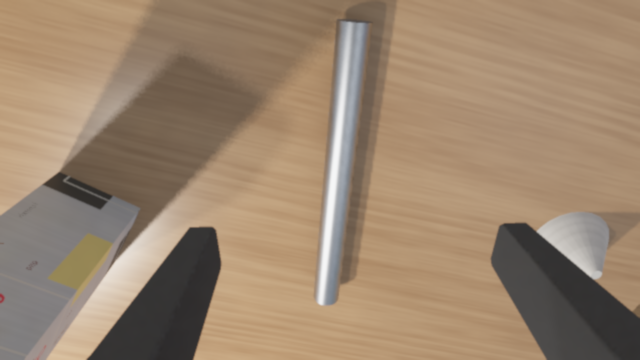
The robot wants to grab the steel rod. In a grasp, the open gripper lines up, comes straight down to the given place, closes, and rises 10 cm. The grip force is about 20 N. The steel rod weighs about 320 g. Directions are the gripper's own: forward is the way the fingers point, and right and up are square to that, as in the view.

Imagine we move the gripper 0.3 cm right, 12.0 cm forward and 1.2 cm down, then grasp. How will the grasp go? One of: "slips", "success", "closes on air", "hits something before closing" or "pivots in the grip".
success

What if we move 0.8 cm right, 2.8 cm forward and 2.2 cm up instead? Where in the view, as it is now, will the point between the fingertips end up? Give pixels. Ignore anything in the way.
[378, 121]

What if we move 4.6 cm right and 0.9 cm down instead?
[529, 270]

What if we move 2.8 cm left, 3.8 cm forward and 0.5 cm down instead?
[265, 187]

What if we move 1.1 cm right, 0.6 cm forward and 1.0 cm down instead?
[394, 260]

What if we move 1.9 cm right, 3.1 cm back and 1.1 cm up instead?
[495, 302]

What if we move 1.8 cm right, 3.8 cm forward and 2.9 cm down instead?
[390, 243]

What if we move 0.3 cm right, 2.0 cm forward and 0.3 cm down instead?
[361, 211]

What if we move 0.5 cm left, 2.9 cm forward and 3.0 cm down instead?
[332, 261]
